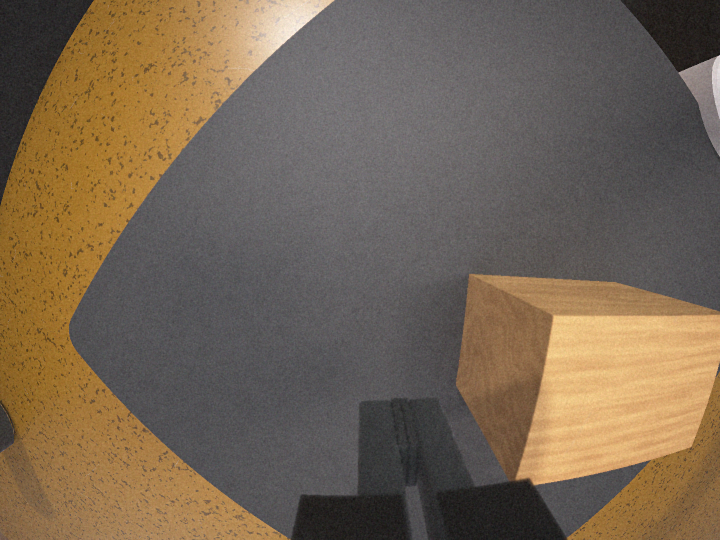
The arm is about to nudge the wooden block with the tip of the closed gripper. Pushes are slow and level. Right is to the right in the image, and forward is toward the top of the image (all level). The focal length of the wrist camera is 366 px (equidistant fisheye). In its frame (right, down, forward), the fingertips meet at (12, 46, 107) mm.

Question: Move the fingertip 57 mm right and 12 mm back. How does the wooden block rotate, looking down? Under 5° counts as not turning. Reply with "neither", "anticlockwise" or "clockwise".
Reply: anticlockwise

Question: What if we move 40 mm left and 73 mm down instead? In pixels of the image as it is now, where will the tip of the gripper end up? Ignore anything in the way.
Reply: (304, 342)

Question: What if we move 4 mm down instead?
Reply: (397, 410)

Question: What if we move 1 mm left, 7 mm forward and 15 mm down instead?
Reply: (394, 376)
